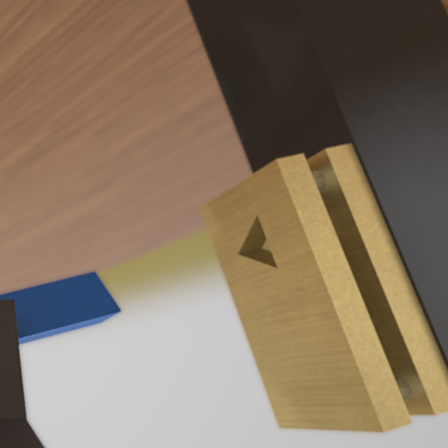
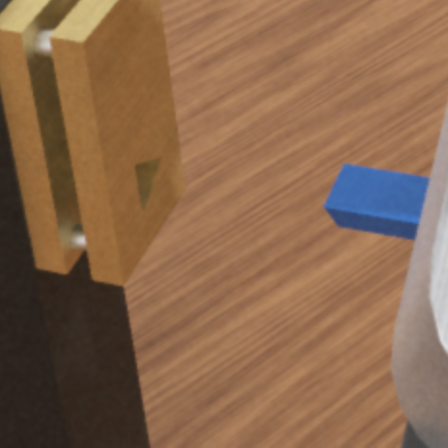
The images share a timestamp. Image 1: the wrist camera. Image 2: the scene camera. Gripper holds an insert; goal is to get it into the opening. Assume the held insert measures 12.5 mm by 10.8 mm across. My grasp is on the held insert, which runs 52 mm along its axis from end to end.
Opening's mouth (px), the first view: [257, 245]
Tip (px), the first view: [106, 301]
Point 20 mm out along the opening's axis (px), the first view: [181, 264]
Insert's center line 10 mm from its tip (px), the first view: [64, 312]
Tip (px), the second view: [334, 198]
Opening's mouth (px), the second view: [146, 179]
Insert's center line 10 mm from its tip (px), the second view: [384, 207]
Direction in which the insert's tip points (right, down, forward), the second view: [-0.94, -0.12, 0.31]
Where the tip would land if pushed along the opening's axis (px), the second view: [143, 164]
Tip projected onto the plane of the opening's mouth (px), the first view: [263, 261]
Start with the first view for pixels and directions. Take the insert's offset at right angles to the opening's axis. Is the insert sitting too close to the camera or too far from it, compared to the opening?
Too close
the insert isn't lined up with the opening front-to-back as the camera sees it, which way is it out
forward, toward the camera
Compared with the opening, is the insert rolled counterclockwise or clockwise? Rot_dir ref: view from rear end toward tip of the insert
Counterclockwise
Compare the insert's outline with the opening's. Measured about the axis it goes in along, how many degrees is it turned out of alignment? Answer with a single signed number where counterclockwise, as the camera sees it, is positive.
+33 degrees
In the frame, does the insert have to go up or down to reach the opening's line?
It has to go up in the frame.
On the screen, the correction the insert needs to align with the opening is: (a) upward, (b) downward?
(a) upward
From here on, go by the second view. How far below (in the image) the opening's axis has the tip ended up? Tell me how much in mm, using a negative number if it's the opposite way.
-2.8
